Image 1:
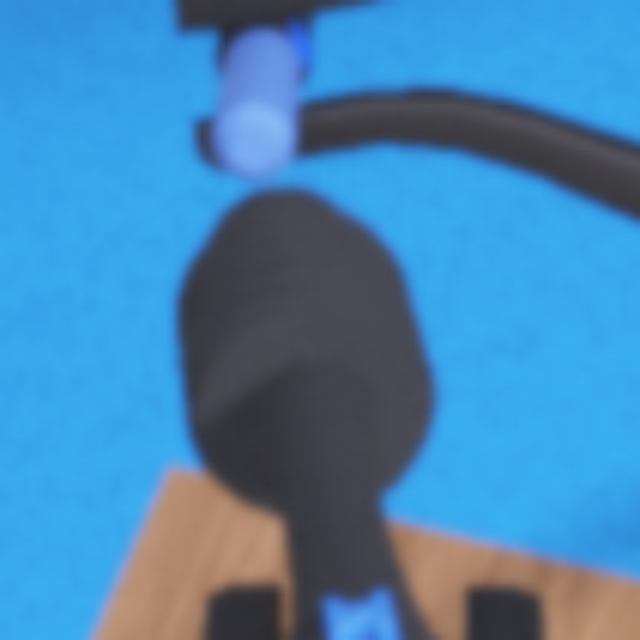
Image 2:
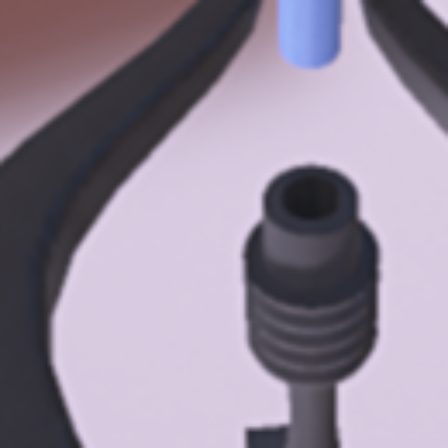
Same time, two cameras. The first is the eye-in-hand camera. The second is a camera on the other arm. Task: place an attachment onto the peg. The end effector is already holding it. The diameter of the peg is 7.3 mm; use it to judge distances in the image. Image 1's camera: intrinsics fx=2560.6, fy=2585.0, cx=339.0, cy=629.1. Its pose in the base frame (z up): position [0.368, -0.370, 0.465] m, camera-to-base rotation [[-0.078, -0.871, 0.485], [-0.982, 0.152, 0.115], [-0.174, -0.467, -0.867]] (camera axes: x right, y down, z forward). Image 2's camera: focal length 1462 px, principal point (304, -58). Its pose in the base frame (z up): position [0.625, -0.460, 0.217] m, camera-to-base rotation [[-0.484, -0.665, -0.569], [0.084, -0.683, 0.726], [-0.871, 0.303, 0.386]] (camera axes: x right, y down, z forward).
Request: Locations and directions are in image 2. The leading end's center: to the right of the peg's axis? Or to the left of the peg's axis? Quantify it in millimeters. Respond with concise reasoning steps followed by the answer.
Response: Leading end at (310, 197), peg at (310, 54)
Gap along the axis ≈ 23.7 mm
Pushed straight on, it lands at (312, 75)
Its miss has a component of 2.7 px right
Scale that way ≈ 8.4 px/mm
Offset = 2.7 / 8.4 = 0.3 mm
Answer: Right, 0.3 mm
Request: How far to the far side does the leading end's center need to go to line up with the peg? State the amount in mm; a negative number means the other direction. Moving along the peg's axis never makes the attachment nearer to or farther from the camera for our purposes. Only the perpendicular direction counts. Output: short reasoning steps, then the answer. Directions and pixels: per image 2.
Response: Image 2: leading end at (310, 197), peg at (310, 54)
Image 1: leading end at (281, 257), peg at (252, 149)
Let g be the gap along the axis, d the offset away from image 2's camera, and s the offset to the right in image 2
s ≈ 0.3 mm
In image 2 it looks 18.5 mm out along the axis: 0.67 g - 0.74 d = 18.5
In image 1 it looks 3.4 mm across the axis (right is positive): -0.97 d + 0.25 s = 3.4
Solving: g = 23.8 mm, d = -3.4 mm
Answer: +3.4
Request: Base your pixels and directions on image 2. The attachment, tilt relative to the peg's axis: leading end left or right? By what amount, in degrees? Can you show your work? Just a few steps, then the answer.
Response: Leading end at (310, 197)
50 mm back along its center line: (313, 431)
If it were straight, that would be at (307, 397)
The difference has a component of 5.7 px right
At about 6.62 px/mm, that's 5.7 / 6.62 = 0.9 mm
Its back end leans asin(0.9 / 50) = 1° that way, so its leading end points left
Answer: Left, 1°
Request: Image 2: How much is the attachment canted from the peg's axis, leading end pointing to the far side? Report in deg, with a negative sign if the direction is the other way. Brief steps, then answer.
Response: Leading end at (310, 197)
50 mm back along its center line: (313, 431)
If it were straight, that would be at (307, 397)
The difference has a component of 35.8 px to the near side
At about 6.09 px/mm, that's 35.8 / 6.09 = 5.9 mm
Its back end leans asin(5.9 / 50) = 7° that way, so its leading end points to the far side
Answer: +7
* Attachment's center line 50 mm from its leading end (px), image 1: (344, 573)
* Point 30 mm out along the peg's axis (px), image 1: (235, 290)
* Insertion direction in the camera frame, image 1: [0.02, -0.53, 0.85]
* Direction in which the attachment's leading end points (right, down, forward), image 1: [-0.10, -0.53, 0.84]
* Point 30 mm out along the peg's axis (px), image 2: (308, 205)
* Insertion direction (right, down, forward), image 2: [0.01, -0.73, -0.69]
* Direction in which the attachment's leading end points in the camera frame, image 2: [-0.01, -0.80, -0.59]
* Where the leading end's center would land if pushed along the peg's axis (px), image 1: (291, 148)
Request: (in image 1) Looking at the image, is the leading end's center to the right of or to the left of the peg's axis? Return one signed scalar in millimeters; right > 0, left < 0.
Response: +3.4
